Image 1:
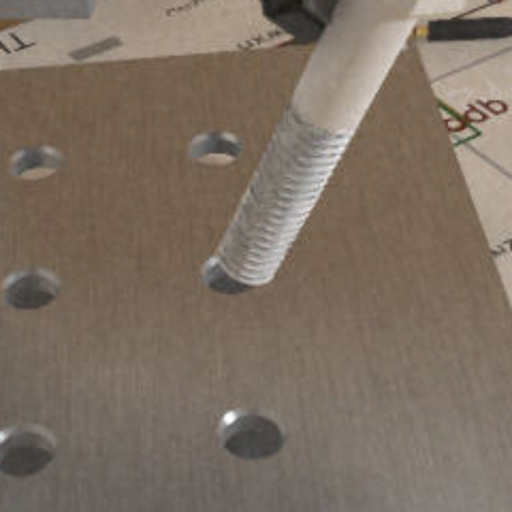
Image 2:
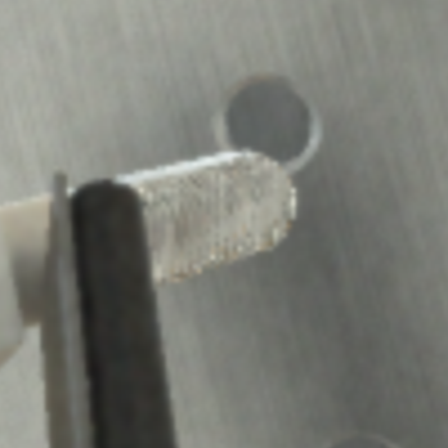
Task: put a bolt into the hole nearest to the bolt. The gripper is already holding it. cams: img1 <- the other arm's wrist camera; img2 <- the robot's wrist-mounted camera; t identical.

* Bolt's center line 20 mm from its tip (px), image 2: (163, 224)
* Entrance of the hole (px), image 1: (252, 433)
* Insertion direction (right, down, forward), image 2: [0.31, 0.01, 0.95]

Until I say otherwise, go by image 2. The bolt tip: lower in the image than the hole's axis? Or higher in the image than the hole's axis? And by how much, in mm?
4.5 mm lower

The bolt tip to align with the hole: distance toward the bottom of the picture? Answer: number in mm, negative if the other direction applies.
-4.5
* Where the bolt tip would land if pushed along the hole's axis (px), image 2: (280, 158)
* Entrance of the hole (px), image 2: (266, 126)
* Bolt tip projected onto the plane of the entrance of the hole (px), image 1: (246, 416)
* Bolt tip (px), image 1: (245, 262)
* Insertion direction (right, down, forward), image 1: [0.07, 0.64, 0.76]
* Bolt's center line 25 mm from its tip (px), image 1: (299, 159)
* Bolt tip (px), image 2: (251, 199)
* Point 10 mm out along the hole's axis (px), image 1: (252, 400)
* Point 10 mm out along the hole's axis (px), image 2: (259, 133)
